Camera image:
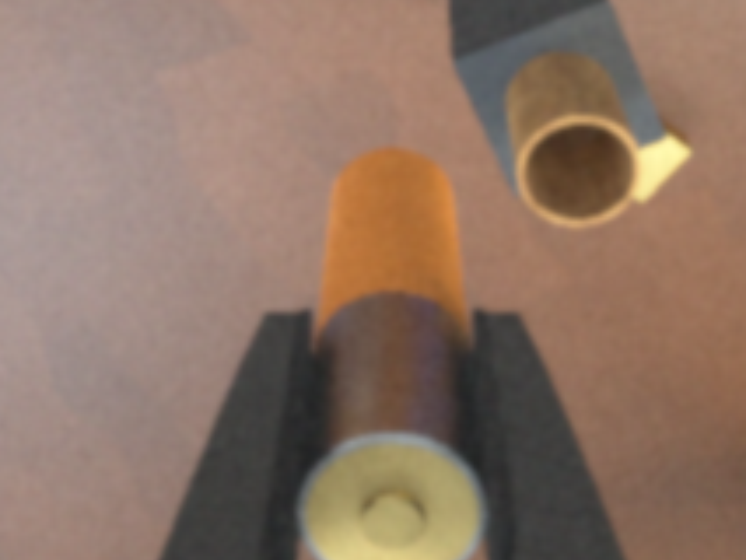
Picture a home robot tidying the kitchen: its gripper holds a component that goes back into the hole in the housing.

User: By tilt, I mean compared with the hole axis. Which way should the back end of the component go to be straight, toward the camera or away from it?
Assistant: Away from the camera, by 3°.
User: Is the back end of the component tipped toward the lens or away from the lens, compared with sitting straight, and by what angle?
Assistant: Toward the lens, 3°
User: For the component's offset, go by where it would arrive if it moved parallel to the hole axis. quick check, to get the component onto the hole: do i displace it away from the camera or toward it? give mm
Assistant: away from the camera, 11.1 mm
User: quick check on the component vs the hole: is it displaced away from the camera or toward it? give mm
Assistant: toward the camera, 11.1 mm
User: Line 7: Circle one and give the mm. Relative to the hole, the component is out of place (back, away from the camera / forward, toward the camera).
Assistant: Forward, toward the camera, 11.1 mm
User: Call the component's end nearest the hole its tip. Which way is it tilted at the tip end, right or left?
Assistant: left
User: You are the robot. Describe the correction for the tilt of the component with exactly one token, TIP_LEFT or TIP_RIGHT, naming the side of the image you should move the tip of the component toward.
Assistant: TIP_RIGHT
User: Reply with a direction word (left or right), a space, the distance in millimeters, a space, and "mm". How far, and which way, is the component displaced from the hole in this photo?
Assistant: left 34.3 mm
